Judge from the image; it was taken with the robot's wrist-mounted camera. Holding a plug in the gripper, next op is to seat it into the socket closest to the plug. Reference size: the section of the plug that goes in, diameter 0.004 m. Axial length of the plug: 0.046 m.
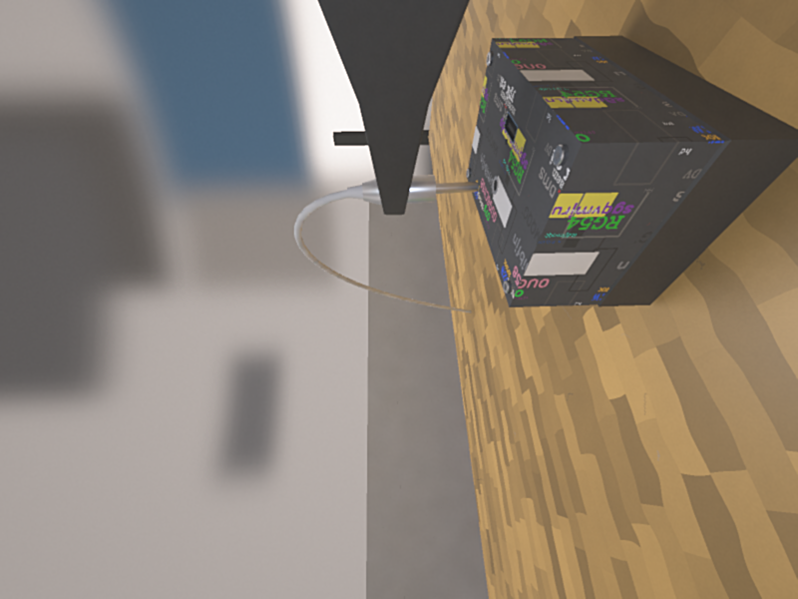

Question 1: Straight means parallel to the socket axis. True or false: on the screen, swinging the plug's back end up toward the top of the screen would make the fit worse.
False
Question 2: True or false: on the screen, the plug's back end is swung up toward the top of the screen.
False
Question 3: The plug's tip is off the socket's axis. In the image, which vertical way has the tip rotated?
Up
